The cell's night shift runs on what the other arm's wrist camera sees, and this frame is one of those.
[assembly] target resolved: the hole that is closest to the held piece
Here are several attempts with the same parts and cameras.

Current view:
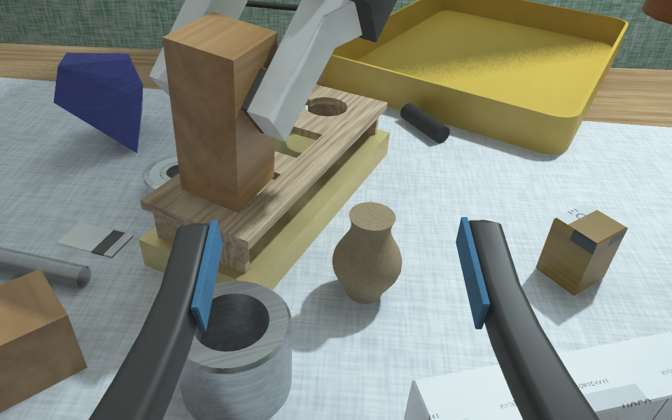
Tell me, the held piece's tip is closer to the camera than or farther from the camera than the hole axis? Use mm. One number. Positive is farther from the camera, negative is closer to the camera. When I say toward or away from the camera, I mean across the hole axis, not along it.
-4.4

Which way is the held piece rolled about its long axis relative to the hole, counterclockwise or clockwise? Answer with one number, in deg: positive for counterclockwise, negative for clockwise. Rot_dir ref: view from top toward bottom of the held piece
1

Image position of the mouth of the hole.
(236, 180)

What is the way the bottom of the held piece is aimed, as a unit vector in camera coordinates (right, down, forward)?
[-0.10, 0.74, 0.66]

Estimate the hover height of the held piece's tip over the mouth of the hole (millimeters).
2.0 mm

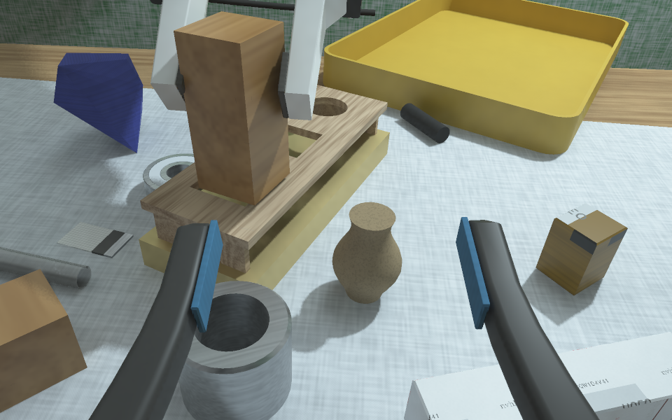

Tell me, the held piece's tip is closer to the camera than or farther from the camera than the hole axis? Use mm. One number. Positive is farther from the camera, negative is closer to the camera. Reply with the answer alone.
-2.8

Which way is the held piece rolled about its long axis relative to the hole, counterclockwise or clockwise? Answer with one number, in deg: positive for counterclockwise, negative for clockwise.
0

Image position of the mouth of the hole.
(236, 180)

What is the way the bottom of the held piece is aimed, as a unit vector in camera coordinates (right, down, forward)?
[-0.02, 0.81, 0.59]

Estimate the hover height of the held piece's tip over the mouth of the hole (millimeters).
1.6 mm

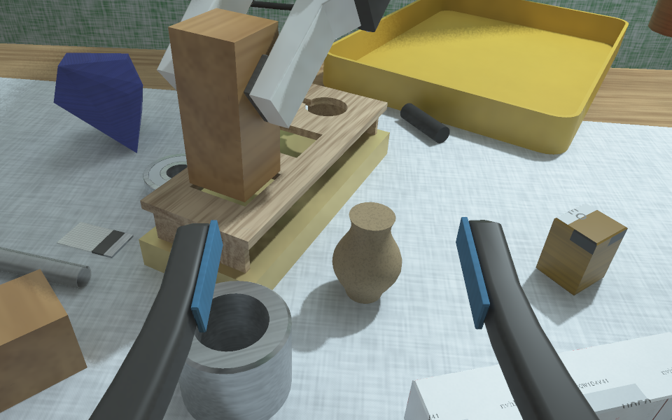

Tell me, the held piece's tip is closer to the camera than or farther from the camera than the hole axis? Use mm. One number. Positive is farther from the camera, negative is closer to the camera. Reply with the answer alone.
0.0

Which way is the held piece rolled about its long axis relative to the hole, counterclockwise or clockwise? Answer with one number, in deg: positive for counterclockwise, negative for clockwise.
0

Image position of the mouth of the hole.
(236, 180)

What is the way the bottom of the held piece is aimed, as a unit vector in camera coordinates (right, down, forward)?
[-0.05, 0.80, 0.60]

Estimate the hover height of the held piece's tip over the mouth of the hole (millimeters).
1.8 mm

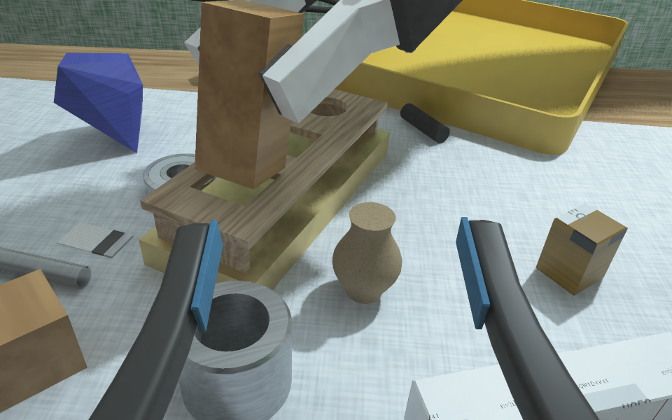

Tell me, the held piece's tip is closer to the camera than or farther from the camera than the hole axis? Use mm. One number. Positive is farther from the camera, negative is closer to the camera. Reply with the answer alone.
-0.8

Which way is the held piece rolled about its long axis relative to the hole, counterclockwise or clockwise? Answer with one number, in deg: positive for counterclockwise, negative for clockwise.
3

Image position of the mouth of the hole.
(236, 180)

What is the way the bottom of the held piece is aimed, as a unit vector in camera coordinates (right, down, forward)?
[-0.16, 0.88, 0.45]

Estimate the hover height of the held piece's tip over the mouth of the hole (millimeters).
6.0 mm

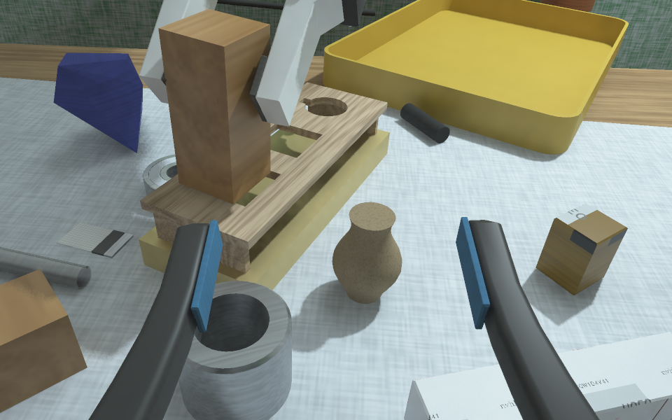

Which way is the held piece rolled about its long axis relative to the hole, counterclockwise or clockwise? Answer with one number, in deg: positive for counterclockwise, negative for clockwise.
-1

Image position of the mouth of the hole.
(236, 180)

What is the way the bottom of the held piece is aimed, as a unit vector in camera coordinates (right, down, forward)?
[-0.07, 0.79, 0.61]

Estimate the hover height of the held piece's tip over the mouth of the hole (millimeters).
1.4 mm

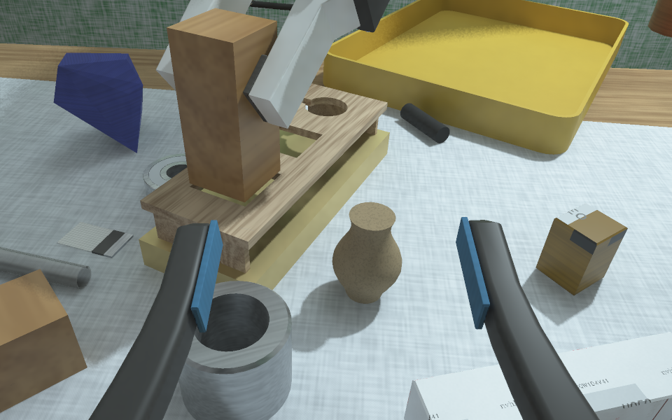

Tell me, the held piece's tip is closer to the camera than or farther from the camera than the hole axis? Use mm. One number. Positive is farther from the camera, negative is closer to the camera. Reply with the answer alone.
0.0

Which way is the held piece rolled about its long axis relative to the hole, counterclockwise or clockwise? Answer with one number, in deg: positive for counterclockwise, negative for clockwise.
0

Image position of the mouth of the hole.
(236, 180)

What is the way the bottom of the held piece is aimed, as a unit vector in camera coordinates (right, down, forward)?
[-0.04, 0.80, 0.60]

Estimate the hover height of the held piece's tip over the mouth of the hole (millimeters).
1.8 mm

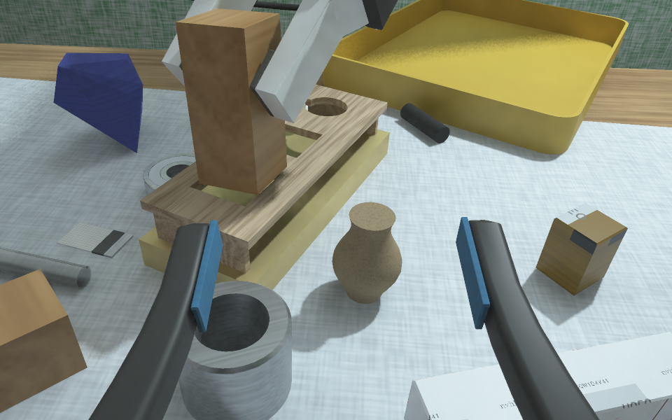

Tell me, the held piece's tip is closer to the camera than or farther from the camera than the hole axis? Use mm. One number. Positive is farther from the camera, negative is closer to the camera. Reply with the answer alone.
0.6

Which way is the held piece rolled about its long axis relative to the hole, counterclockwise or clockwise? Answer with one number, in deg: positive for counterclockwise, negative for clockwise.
5

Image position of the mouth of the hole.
(236, 180)

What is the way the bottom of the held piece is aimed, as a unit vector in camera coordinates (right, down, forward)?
[-0.01, 0.86, 0.52]

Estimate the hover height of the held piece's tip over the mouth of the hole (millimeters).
2.2 mm

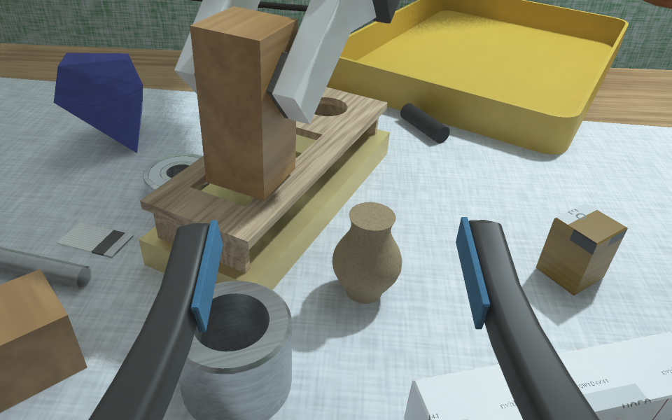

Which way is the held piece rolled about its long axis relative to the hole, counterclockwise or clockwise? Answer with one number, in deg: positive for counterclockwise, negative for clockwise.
3

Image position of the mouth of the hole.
(236, 180)

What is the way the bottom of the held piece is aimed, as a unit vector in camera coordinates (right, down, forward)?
[-0.06, 0.80, 0.60]

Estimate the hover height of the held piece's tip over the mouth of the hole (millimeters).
2.8 mm
